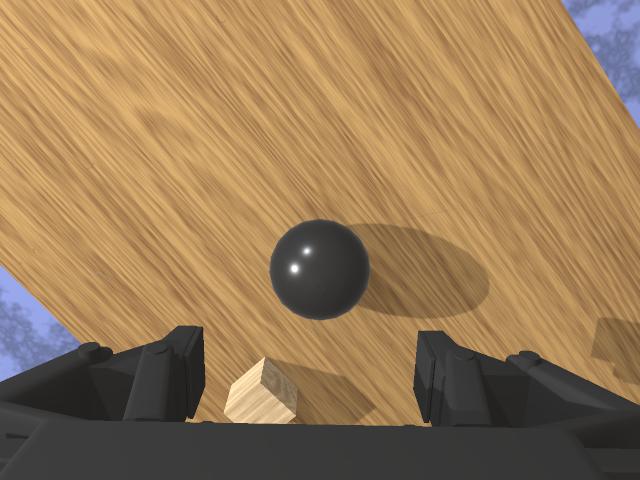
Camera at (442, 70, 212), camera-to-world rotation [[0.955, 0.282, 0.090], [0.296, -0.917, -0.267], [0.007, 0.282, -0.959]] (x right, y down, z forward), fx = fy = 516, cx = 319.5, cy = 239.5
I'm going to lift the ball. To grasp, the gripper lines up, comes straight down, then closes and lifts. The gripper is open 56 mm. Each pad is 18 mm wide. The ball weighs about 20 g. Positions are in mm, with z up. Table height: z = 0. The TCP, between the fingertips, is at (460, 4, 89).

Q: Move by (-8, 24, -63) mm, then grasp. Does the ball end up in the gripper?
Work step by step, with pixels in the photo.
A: Open fingertips: (234, 210) and (385, 213)
Their height above the table: 26 mm
Way in: clear.
The fingers overlap it by 6 mm from their tips.
They only catch its edge, so the first finger pushes it aside.
Answer: No

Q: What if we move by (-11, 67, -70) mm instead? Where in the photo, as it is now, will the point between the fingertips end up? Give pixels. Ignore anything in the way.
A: (337, 93)

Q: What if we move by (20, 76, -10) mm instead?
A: (477, 98)

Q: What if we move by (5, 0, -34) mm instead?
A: (326, 310)
